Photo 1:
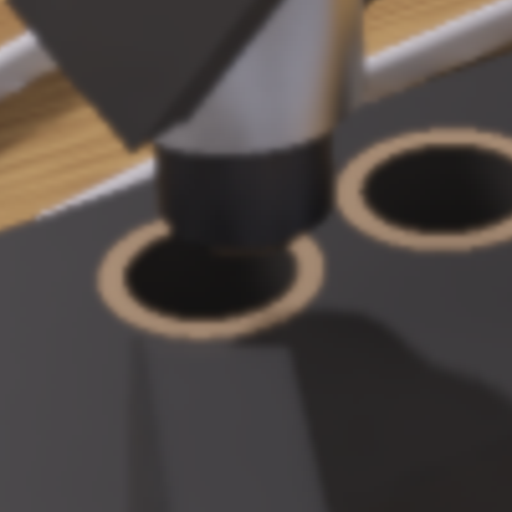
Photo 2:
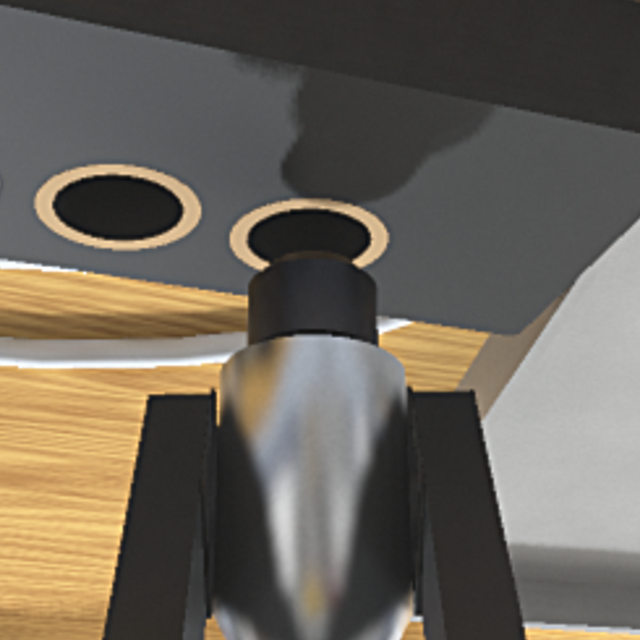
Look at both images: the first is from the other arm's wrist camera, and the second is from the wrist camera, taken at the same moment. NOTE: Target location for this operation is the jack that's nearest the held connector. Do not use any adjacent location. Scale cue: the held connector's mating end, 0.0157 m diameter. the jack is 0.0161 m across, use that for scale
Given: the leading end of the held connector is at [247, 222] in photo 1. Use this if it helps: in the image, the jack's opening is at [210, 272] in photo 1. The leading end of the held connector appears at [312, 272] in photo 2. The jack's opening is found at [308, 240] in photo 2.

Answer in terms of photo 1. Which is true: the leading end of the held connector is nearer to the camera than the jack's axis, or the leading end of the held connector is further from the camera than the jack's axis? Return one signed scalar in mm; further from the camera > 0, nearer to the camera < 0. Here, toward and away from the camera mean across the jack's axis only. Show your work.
Photo 1: tip at [247, 222], jack at [210, 272]
Photo 2: tip at [312, 272], jack at [308, 240]
Let g be the gap along the axis, d the offset away from photo 1's camera, and s the offset to the right in photo 1
s ≈ 3.6 mm
In photo 1 it looks 4.1 mm out along the axis: 0.83 g + 0.56 d = 4.1
In photo 2 it looks 0.4 mm across the axis (right is positive): -0.72 d - 0.7 s = 0.4
Solving: g = 7.7 mm, d = -4.1 mm
Final answer: -4.1
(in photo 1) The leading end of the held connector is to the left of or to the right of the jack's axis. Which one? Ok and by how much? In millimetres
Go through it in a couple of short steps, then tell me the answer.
Tip at [247, 222], jack at [210, 272]
Gap along the axis ≈ 7.7 mm
Pushed straight in, it lands at [252, 295]
Its miss has a component of 40.0 px to the right
Scale that way ≈ 11.18 px/mm
Offset = 40.0 / 11.18 = 3.6 mm
Final answer: Right, 3.6 mm
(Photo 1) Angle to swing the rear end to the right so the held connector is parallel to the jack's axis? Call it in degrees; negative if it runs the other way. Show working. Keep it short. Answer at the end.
Tip at [247, 222]
10 mm back along its center line: [240, 126]
If it were straight, that would be at [240, 126]
The difference has a component of 0.9 px to the right
At about 11.58 px/mm, that's 0.9 / 11.58 = 0.1 mm
Its rear end leans asin(0.1 / 10) = 1° that way, so its tip points to the left
Final answer: -1
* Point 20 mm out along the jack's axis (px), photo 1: [195, 83]
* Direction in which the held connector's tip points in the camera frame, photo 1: [0.10, 0.85, 0.51]
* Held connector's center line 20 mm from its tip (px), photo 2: [312, 423]
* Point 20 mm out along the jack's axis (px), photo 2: [310, 382]
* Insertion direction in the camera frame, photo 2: [-0.02, -0.88, 0.47]
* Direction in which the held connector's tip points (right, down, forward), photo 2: [-0.01, -0.88, 0.47]
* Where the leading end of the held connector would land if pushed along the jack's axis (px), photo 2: [311, 218]
